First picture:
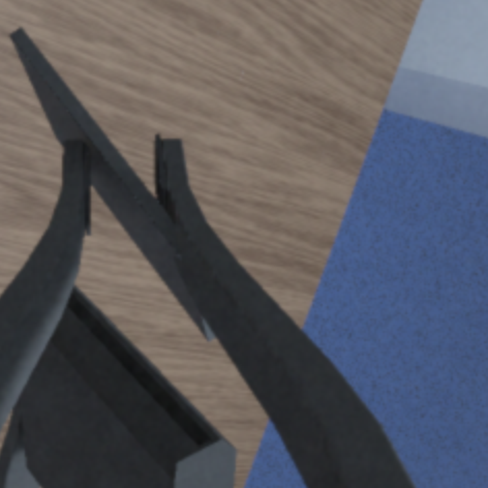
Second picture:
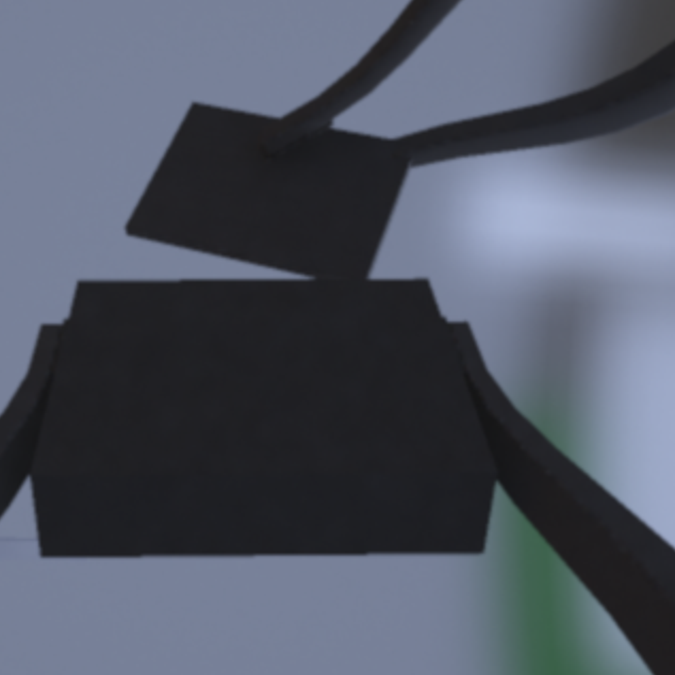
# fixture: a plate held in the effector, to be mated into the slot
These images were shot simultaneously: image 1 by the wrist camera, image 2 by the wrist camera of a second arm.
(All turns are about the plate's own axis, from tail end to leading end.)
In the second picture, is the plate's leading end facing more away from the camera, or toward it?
toward

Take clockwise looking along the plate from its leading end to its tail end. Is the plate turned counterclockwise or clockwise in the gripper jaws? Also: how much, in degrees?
clockwise, 32°

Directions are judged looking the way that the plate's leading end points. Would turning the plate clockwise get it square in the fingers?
yes
